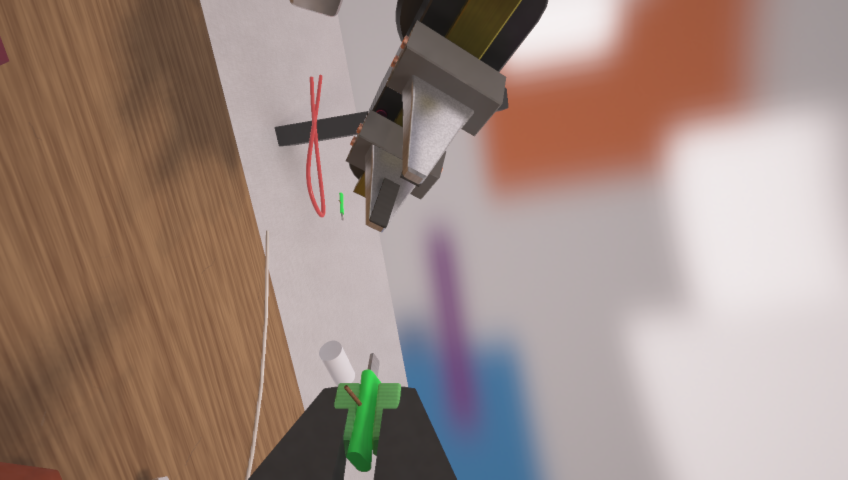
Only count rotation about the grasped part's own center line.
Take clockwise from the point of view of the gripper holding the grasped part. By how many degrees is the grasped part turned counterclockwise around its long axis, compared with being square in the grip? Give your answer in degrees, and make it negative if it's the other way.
26
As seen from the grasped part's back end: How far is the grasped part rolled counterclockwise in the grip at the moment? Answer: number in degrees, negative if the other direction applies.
26
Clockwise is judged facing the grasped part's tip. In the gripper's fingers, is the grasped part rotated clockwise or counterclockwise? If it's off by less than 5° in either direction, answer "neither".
clockwise
